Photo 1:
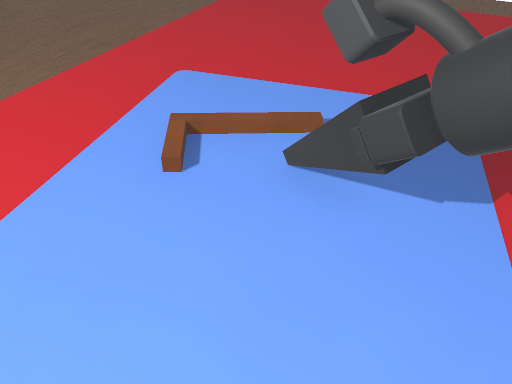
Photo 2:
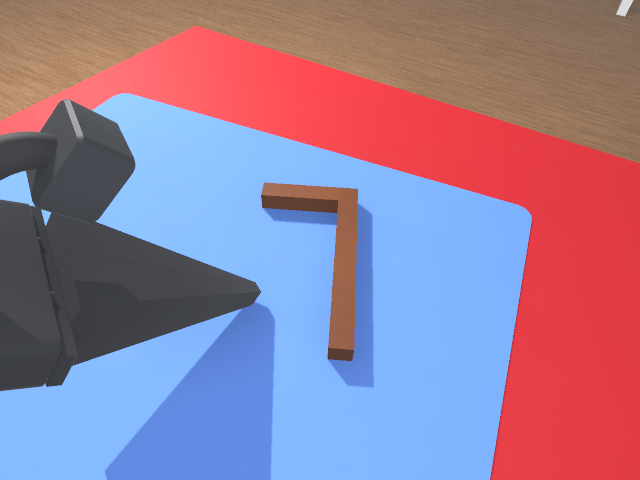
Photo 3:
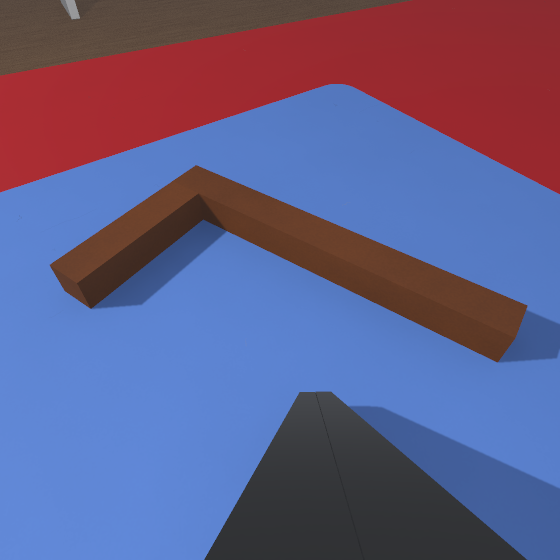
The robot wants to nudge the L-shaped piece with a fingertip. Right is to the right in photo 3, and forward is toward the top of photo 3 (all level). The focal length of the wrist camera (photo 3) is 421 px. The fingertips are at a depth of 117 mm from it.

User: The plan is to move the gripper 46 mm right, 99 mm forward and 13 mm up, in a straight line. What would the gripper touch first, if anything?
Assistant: The L-shaped piece

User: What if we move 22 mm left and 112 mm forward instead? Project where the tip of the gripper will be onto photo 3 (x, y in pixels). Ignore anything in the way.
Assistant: (253, 176)

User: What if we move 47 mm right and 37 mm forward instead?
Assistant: (448, 306)
